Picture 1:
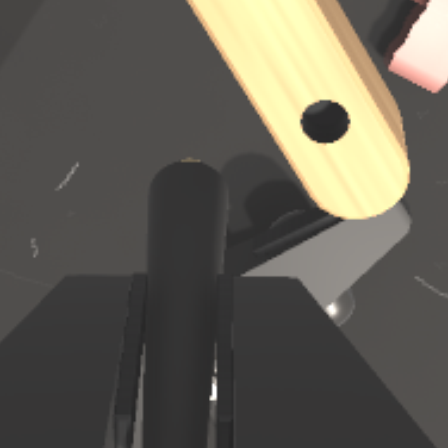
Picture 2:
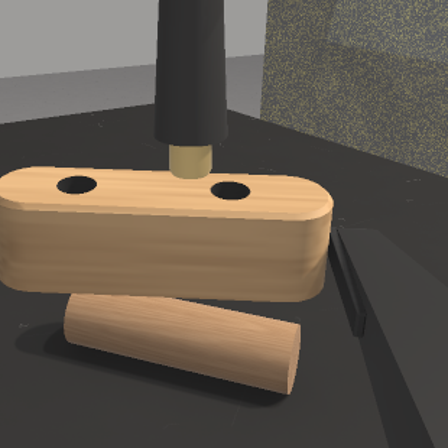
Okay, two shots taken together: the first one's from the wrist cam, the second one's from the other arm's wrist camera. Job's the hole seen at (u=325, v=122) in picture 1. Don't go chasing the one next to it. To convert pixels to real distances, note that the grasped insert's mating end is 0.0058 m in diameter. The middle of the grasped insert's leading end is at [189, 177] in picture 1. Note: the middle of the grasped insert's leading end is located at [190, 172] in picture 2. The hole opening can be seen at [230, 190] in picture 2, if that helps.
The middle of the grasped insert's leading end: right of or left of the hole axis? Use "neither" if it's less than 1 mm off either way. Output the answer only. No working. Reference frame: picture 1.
left
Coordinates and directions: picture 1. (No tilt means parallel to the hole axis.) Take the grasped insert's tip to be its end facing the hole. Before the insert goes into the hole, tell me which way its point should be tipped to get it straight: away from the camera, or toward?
Toward
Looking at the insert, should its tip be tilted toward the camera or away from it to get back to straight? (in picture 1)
toward
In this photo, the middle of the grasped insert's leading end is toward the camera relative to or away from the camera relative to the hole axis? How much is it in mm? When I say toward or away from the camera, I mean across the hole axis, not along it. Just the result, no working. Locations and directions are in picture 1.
3.5 mm away
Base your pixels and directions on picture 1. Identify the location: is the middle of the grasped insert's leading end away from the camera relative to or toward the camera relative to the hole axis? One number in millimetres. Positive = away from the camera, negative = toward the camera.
3.5
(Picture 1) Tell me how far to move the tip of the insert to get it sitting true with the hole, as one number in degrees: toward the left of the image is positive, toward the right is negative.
-3.4°
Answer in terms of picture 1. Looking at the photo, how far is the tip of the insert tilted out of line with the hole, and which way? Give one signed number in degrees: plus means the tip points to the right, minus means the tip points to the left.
-3.4°
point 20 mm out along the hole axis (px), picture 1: [328, 200]
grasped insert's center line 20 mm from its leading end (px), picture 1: [185, 257]
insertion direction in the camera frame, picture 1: [0.06, -0.43, 0.90]
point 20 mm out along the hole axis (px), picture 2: [236, 74]
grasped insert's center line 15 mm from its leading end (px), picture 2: [190, 64]
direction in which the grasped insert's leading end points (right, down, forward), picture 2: [0.00, 0.96, 0.29]
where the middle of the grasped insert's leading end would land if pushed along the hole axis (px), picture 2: [188, 242]
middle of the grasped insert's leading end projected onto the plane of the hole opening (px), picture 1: [196, 135]
